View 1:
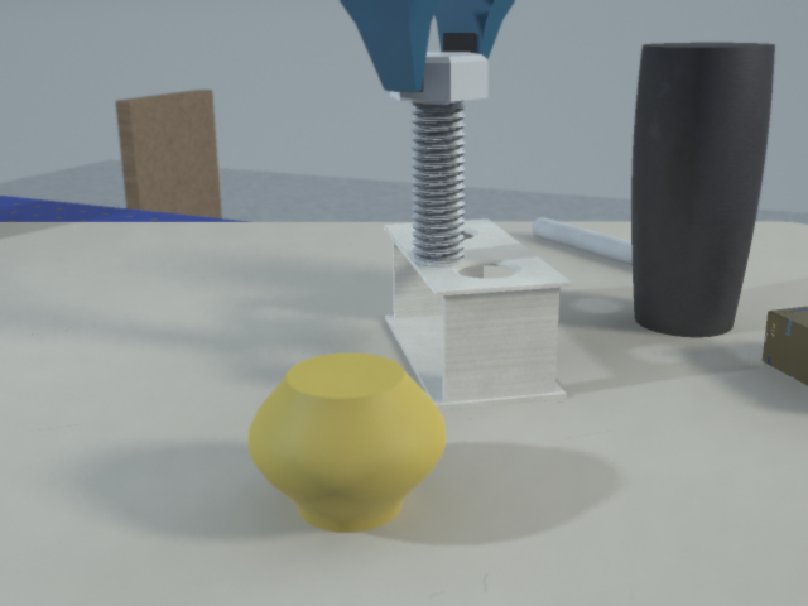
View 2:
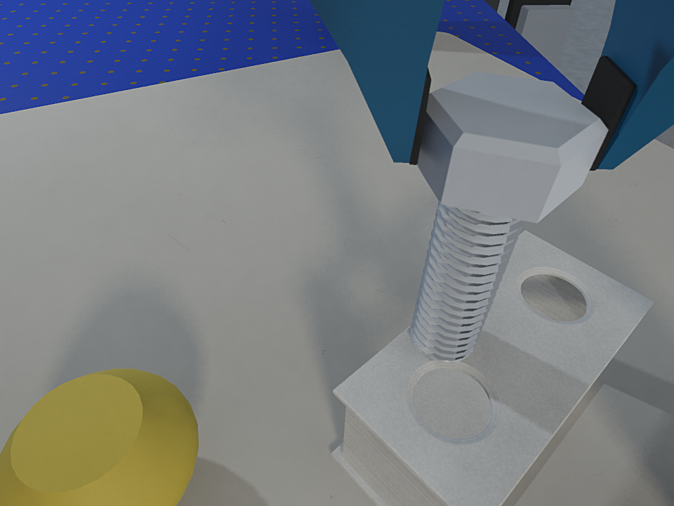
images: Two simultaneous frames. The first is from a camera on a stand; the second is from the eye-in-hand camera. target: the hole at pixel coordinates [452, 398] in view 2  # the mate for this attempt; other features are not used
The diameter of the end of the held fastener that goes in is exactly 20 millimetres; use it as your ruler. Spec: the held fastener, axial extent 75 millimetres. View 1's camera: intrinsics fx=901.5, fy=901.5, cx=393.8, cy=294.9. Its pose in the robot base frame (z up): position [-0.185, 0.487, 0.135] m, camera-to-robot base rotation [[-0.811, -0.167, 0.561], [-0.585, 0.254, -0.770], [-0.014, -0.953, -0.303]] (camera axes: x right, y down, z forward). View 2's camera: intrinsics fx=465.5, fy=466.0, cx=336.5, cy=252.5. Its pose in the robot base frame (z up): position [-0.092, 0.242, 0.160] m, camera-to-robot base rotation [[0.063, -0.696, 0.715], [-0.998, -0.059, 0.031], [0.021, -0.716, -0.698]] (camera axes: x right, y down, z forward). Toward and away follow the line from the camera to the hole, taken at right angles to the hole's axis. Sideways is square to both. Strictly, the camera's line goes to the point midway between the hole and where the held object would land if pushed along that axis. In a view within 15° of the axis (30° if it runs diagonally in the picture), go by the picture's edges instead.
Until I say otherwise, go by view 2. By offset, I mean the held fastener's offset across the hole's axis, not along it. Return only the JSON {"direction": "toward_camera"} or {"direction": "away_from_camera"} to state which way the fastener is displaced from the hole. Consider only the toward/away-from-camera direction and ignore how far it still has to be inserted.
{"direction": "away_from_camera"}
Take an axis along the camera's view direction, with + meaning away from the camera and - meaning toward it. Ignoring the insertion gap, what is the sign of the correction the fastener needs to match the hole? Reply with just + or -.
-
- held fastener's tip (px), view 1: (438, 260)
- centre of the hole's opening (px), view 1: (486, 268)
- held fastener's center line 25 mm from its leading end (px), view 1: (438, 194)
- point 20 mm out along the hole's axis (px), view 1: (487, 214)
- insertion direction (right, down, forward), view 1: [0.01, 0.95, 0.30]
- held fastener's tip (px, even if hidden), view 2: (442, 336)
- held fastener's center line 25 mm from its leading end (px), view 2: (459, 280)
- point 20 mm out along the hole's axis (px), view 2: (468, 357)
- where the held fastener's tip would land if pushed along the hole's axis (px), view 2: (442, 336)
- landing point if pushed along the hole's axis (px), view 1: (438, 260)
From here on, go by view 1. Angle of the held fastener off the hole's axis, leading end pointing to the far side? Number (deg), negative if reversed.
0
